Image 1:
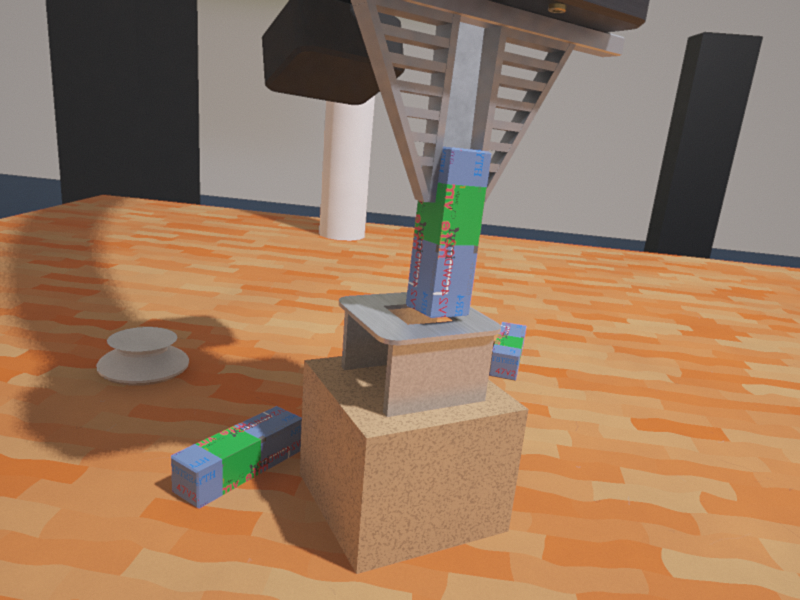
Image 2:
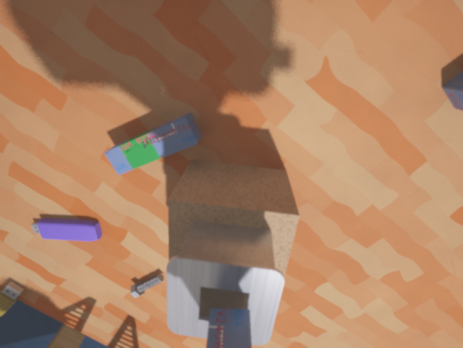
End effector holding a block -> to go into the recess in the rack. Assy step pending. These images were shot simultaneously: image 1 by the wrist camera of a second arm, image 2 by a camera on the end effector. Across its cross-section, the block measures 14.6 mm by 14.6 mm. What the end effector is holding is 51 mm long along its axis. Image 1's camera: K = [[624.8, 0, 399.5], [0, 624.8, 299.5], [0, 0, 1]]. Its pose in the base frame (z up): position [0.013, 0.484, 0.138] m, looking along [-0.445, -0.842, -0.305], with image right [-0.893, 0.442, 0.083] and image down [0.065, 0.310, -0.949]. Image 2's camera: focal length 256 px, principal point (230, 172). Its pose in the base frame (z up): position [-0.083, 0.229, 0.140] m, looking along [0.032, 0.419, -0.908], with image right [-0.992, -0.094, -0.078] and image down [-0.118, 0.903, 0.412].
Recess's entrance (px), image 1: (420, 312)
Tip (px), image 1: (436, 310)
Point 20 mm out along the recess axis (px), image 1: (426, 253)
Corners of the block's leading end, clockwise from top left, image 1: (407, 306), (441, 304), (466, 315), (430, 318)
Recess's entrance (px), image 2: (223, 306)
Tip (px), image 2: (229, 321)
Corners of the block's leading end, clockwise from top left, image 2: (211, 308), (248, 309), (246, 334), (212, 333)
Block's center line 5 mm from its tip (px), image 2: (229, 334)
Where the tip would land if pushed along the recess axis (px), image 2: (230, 316)
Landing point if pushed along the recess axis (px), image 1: (436, 317)

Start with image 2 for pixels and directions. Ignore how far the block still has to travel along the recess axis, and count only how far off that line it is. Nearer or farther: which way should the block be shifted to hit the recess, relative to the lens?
Nearer

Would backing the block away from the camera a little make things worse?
Yes

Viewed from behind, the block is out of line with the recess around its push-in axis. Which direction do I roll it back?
Clockwise

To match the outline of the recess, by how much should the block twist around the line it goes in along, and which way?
Clockwise, 4°.

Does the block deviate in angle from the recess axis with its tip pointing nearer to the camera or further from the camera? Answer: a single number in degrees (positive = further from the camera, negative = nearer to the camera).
3

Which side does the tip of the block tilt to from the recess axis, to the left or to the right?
Left

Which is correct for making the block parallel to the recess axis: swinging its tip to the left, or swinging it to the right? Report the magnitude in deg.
Right, 3°
